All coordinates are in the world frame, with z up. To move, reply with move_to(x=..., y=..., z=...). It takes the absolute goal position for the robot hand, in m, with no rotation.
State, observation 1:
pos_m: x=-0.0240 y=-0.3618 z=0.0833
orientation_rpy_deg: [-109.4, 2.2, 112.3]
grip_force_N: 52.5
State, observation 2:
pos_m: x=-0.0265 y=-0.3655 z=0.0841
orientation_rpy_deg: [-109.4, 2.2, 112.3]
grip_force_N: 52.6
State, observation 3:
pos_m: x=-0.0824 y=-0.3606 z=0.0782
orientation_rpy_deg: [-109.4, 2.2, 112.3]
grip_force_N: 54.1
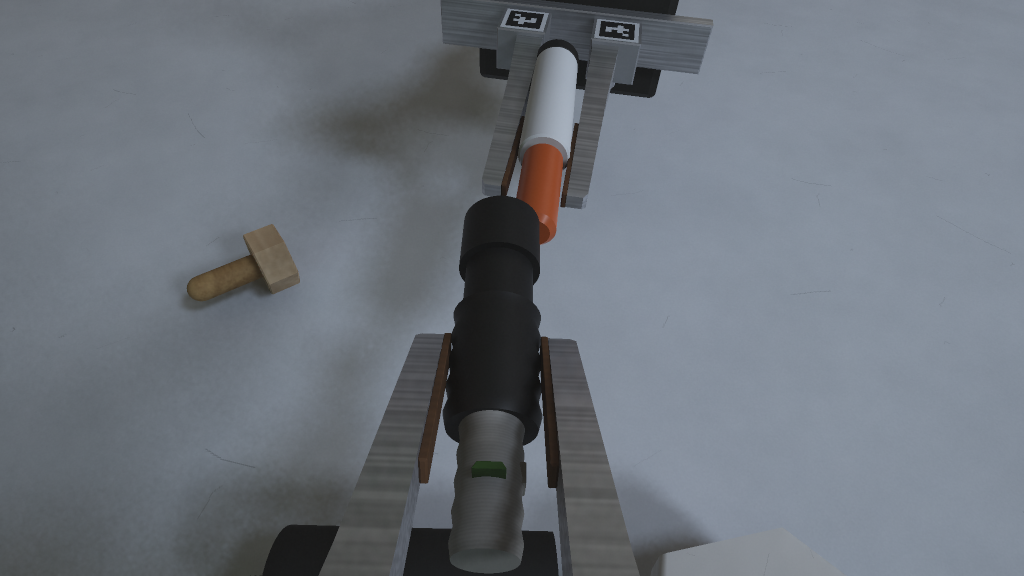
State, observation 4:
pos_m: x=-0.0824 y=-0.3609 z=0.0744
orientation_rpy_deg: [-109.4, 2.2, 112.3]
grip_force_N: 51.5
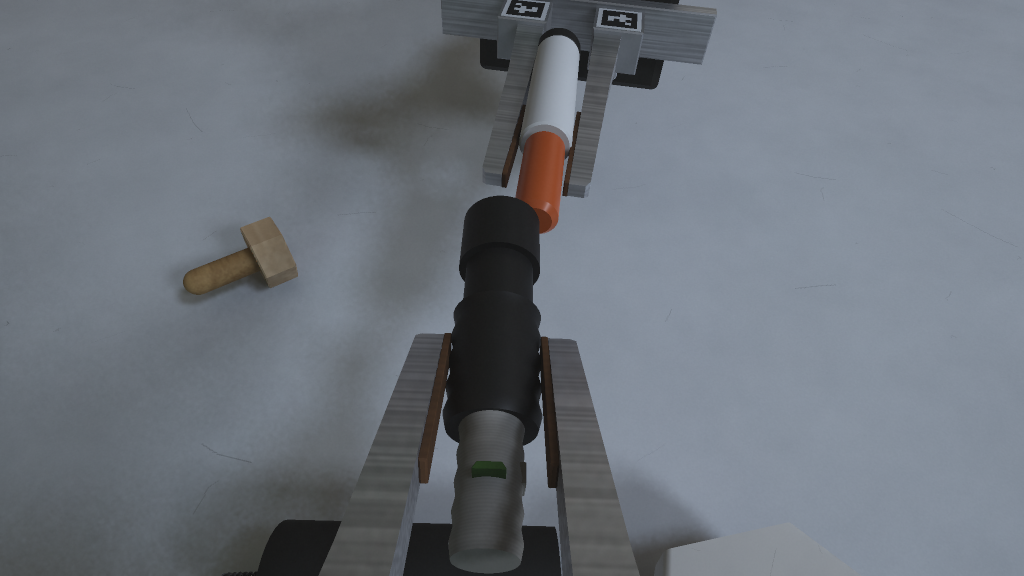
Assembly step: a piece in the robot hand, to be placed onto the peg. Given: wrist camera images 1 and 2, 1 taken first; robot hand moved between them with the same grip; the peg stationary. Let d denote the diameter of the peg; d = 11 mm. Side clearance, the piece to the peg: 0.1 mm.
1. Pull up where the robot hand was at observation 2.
x=-0.0265 y=-0.3655 z=0.0841
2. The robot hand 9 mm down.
move_to(x=-0.0824, y=-0.3609, z=0.0654)
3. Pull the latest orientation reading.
[-109.4, 2.2, 112.3]
